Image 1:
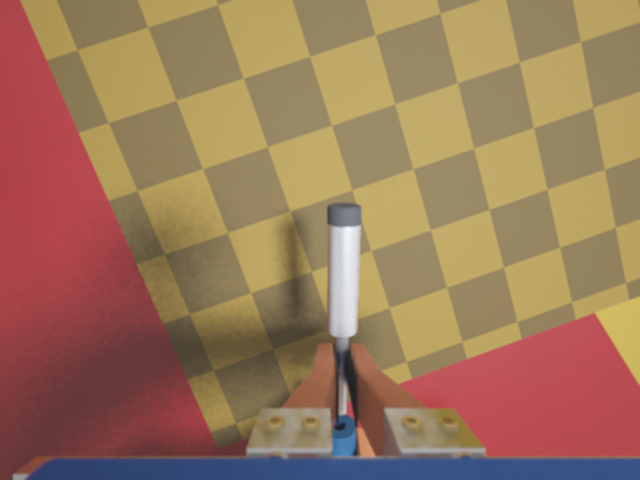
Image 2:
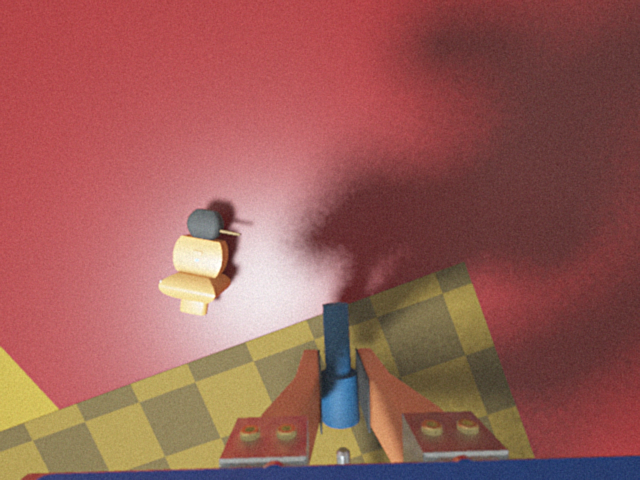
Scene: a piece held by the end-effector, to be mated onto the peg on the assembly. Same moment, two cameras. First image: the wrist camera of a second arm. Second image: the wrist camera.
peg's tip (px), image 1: [340, 412]
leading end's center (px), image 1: [339, 425]
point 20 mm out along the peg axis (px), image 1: [339, 448]
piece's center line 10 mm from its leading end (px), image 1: [338, 442]
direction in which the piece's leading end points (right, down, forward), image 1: [0.00, -0.95, -0.30]
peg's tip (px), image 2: [343, 449]
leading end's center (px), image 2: [341, 419]
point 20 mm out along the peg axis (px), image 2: [340, 399]
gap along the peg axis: 10.4 mm
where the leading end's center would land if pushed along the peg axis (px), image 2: [342, 444]
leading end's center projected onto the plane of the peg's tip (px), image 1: [339, 406]

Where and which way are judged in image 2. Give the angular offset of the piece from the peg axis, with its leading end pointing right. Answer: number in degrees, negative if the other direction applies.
0

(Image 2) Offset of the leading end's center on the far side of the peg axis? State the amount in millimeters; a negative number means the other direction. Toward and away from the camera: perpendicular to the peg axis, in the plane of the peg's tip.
3.3

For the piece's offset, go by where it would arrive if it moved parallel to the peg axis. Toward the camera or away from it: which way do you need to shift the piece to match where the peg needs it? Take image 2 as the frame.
Toward
